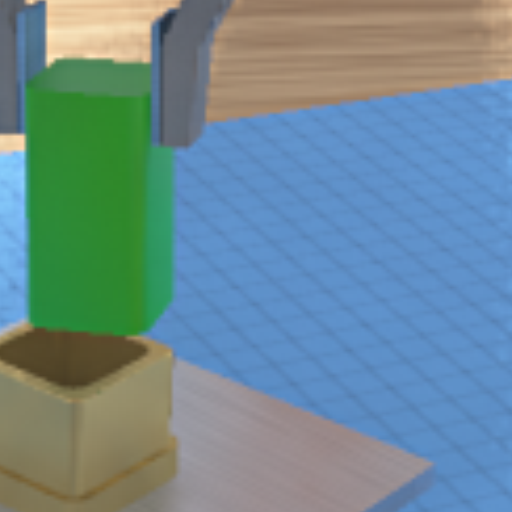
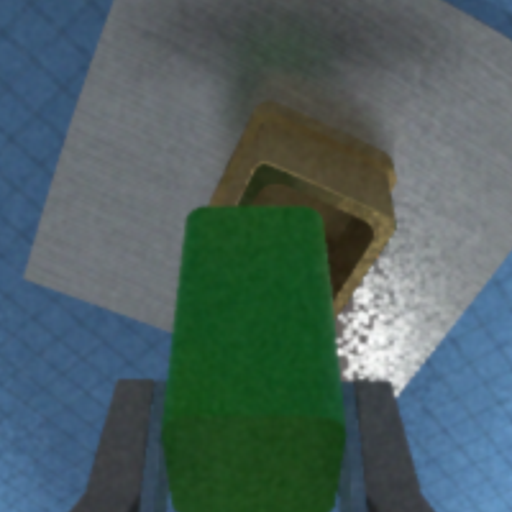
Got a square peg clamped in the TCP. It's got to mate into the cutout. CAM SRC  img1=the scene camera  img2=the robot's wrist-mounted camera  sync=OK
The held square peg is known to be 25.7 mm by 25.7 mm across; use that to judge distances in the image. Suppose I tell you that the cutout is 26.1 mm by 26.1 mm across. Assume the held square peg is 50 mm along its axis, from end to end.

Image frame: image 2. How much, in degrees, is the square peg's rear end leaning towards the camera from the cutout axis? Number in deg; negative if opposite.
-4.8
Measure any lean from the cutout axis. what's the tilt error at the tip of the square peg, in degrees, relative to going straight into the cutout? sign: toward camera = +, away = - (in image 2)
+4.8°
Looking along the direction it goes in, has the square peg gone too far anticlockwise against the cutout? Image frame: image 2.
Yes
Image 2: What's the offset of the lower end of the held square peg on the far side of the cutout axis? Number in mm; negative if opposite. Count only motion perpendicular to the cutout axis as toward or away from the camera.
-5.7
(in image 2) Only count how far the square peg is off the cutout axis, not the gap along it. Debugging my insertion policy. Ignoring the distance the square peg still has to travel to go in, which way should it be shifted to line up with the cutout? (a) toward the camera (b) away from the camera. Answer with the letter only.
b
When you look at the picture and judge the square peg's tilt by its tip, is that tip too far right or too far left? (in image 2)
The tip is too far left.
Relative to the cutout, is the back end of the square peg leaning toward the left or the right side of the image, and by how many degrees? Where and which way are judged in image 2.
Toward the right side, 3.5 degrees
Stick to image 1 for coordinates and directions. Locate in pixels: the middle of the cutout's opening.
[70, 351]
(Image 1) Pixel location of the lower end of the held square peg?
[101, 309]
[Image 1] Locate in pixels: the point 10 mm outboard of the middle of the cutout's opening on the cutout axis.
[71, 308]
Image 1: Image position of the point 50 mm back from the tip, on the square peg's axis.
[100, 77]
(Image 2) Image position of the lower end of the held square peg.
[254, 261]
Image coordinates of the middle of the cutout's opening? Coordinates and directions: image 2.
[297, 250]
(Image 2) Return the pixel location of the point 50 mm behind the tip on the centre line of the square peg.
[253, 471]
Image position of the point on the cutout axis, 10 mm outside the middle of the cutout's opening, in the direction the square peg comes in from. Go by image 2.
[296, 276]
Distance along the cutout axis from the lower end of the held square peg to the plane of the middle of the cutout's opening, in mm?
13.9 mm
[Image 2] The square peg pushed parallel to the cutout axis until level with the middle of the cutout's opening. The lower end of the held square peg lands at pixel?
[258, 225]
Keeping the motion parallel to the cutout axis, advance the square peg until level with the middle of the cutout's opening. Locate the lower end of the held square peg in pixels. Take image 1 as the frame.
[99, 369]
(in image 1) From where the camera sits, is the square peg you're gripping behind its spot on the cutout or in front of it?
In front
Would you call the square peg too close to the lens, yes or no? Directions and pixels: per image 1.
Yes
